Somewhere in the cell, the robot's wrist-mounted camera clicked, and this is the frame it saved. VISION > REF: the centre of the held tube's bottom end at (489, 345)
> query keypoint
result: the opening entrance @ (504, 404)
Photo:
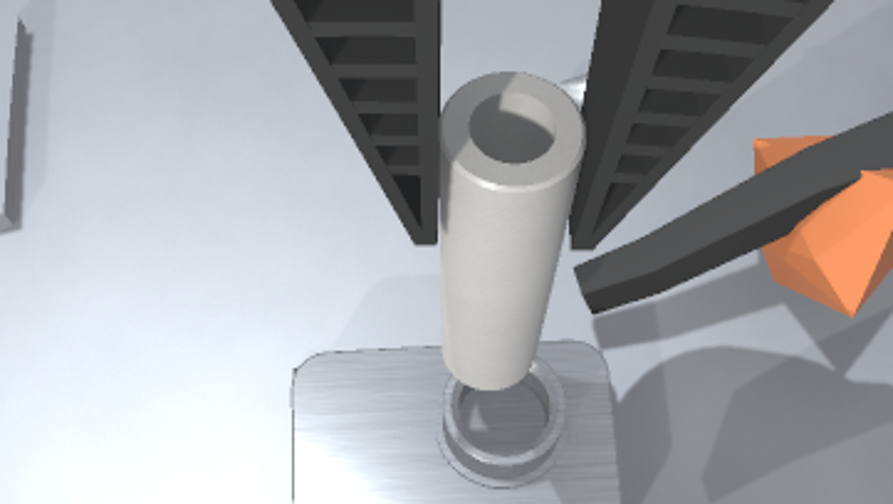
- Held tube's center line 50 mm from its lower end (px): (499, 248)
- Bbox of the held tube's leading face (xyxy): [441, 302, 536, 390]
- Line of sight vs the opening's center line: 18°
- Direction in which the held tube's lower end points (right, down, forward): [0.00, 0.24, 0.97]
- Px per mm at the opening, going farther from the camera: 3.8
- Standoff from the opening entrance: 20.1 mm
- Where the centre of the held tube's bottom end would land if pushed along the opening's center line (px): (485, 374)
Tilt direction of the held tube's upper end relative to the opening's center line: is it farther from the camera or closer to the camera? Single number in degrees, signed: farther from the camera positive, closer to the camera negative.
0
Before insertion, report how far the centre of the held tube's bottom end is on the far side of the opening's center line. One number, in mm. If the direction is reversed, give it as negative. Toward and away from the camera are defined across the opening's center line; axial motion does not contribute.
7.1
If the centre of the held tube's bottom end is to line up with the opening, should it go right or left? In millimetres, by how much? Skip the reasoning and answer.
Right, 5.8 mm
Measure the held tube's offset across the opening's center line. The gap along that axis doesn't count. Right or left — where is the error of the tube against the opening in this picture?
Left
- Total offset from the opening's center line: 9.2 mm
